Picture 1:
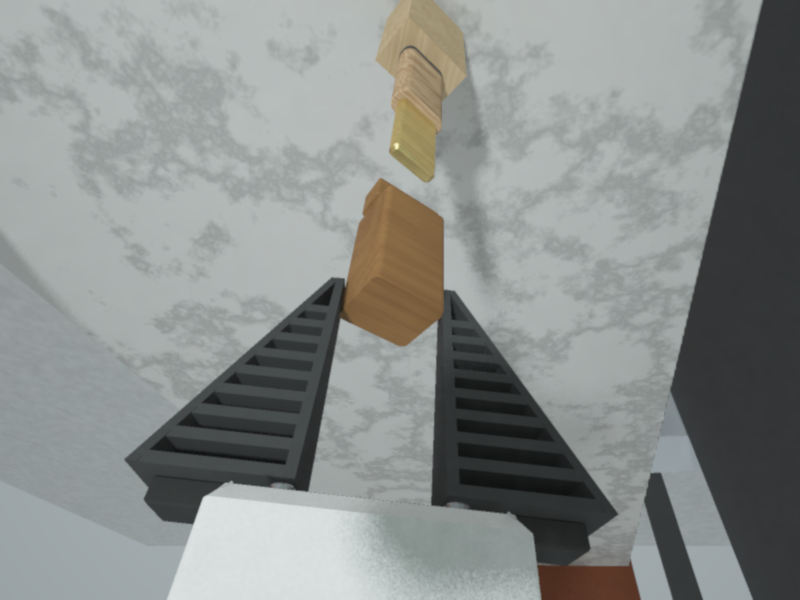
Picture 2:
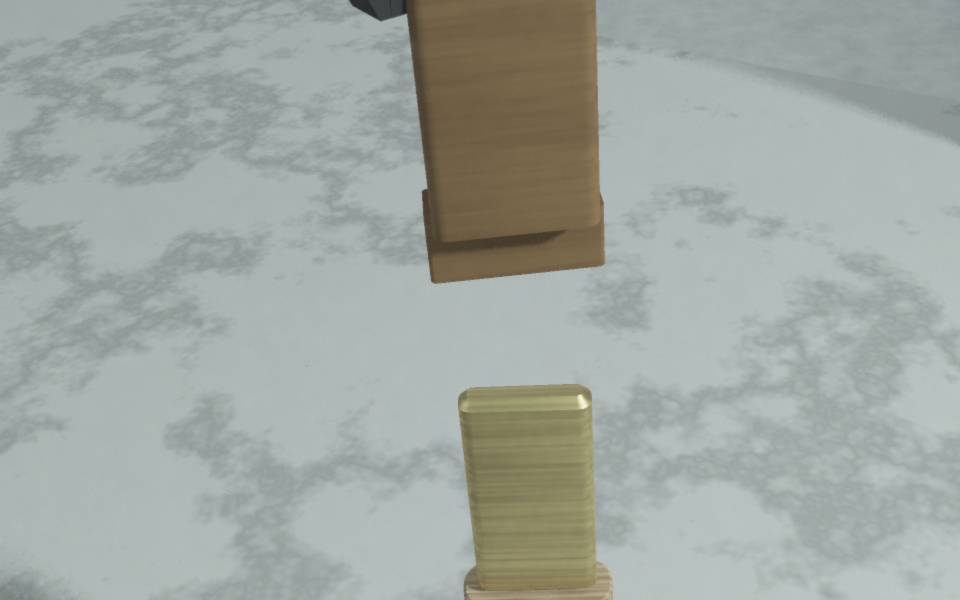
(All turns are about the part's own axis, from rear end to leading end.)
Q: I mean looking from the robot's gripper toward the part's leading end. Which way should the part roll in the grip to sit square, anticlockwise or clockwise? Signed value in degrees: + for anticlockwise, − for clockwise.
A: 29

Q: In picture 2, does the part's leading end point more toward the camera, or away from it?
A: away

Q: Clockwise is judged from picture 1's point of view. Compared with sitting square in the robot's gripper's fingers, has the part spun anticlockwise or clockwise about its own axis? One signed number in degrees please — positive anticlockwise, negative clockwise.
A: -29
